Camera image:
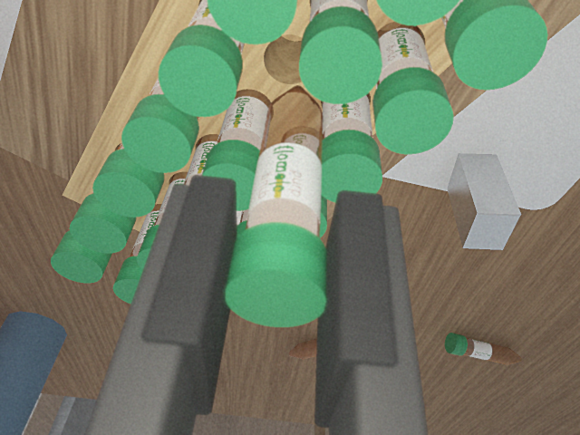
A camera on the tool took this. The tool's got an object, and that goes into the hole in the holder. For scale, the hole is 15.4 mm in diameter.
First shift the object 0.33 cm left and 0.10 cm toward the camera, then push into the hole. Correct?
Yes. It's already straight, so go ahead.

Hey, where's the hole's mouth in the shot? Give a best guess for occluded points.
(289, 60)

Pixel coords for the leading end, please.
(297, 91)

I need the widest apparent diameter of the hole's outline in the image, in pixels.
53 px

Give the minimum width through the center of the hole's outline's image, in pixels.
49 px

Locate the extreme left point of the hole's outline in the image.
(263, 57)

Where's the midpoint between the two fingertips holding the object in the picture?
(282, 234)

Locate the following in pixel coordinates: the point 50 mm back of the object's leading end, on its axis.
(283, 226)

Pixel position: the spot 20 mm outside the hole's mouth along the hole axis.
(284, 96)

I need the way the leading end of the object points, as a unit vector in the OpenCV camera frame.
[0.07, -0.72, 0.69]

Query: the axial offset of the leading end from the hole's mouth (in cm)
1.48 cm

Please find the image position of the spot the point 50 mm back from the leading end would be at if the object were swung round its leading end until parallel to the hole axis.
(283, 226)

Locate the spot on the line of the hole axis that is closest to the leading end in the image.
(286, 86)

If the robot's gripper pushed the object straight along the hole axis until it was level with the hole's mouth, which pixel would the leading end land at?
(300, 64)
